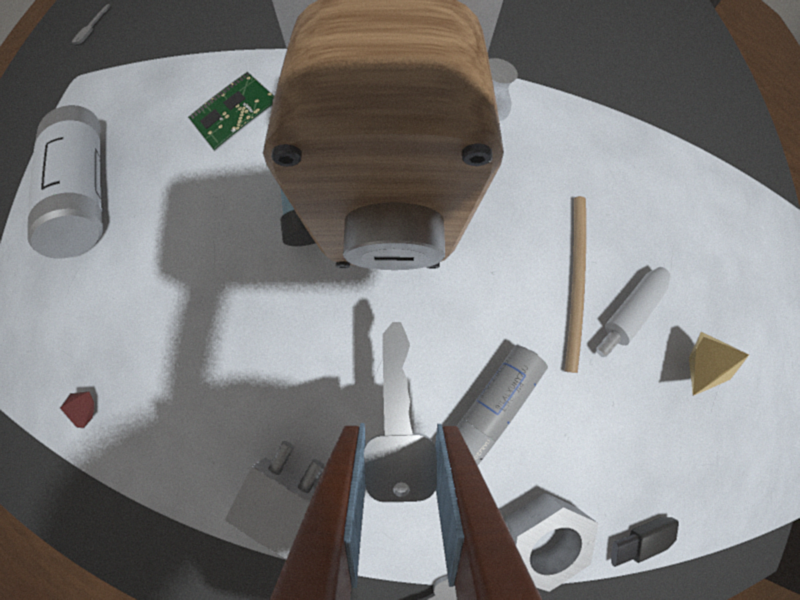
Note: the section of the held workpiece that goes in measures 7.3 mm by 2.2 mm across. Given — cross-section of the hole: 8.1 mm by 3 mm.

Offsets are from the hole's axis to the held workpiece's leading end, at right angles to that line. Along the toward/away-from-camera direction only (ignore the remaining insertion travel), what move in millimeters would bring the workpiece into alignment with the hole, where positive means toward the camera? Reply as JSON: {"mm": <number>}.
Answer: {"mm": 20.8}
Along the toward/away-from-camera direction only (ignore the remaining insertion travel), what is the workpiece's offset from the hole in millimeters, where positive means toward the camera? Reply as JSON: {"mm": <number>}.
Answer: {"mm": -20.8}
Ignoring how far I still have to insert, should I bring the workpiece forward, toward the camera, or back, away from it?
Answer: I should bring it forward.
